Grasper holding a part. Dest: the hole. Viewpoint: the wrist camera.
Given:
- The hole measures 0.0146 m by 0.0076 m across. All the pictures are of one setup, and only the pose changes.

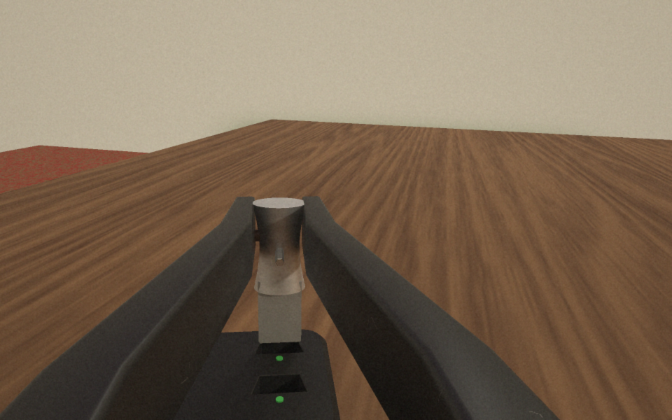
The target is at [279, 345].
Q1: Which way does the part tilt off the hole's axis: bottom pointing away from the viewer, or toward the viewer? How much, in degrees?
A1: 0°
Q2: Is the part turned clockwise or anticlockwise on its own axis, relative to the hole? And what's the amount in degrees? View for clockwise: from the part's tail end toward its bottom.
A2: 0°

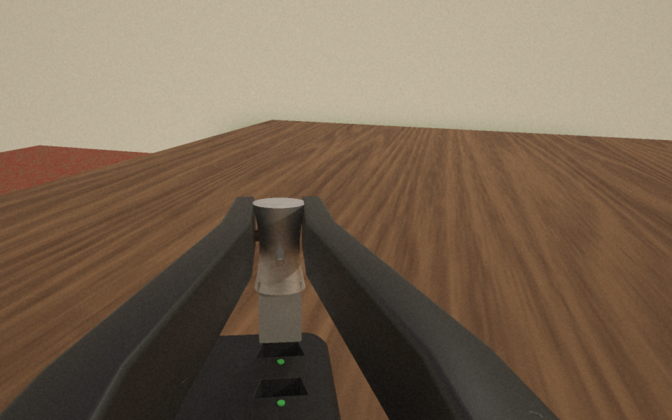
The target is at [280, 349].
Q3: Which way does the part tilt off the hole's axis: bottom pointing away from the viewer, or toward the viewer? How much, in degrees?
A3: 0°
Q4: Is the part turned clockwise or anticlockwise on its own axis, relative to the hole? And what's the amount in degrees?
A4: 0°

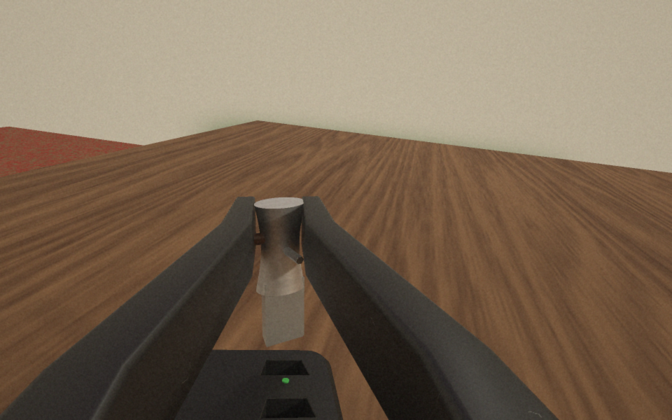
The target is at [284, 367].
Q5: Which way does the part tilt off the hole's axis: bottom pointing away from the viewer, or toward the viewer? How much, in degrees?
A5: 0°
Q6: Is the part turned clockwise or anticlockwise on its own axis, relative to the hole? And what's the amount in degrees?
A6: 23° anticlockwise

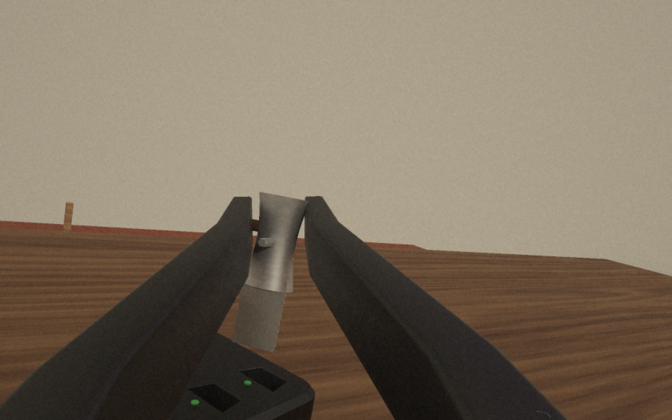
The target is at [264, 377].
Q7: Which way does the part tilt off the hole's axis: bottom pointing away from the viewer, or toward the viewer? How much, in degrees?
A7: 6° toward
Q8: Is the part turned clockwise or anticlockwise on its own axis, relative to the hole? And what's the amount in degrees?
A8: 25° anticlockwise

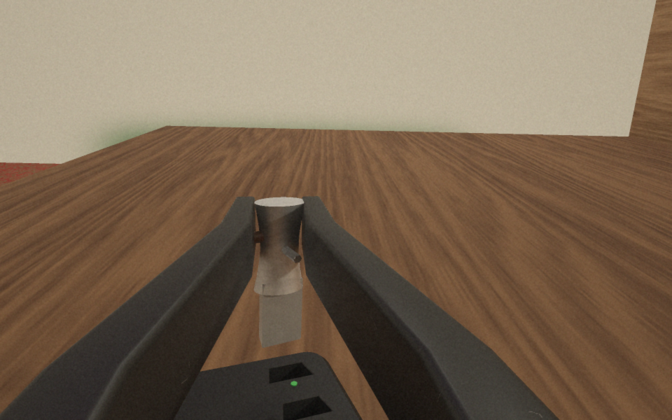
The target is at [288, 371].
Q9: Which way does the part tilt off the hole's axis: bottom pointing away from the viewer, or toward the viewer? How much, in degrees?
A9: 2° toward
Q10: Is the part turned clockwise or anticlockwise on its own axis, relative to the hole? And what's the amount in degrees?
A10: 9° anticlockwise

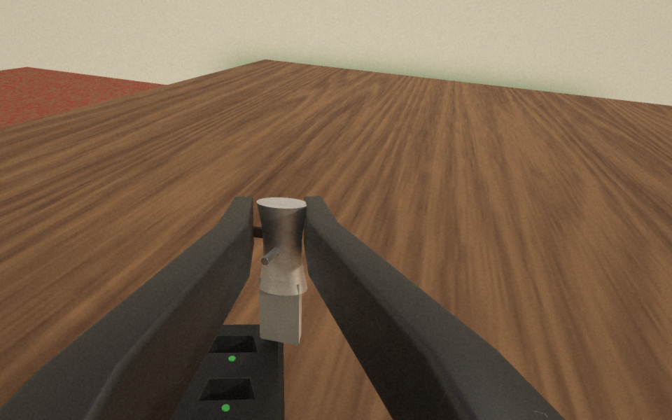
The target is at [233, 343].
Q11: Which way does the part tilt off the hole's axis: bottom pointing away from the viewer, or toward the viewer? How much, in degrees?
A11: 8° toward
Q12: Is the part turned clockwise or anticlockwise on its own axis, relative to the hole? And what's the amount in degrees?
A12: 23° clockwise

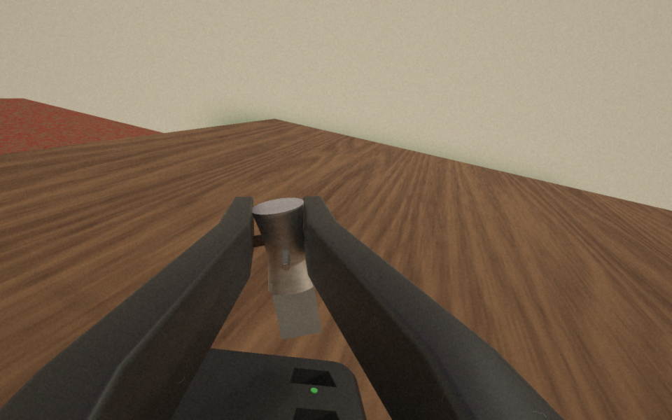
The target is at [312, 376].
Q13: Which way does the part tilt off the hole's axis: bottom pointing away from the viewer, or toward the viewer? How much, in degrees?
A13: 9° away
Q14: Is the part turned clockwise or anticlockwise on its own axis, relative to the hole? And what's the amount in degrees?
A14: 0°
